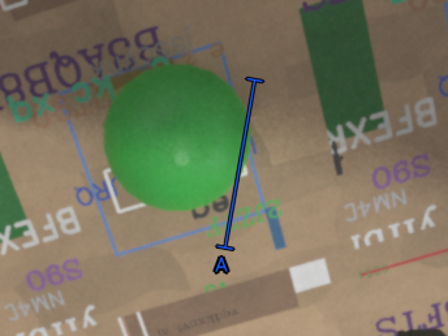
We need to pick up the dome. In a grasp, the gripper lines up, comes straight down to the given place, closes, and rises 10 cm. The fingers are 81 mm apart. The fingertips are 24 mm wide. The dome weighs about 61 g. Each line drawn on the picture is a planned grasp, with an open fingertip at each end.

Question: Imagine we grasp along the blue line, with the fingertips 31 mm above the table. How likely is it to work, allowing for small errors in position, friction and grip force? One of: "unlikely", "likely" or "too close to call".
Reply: unlikely
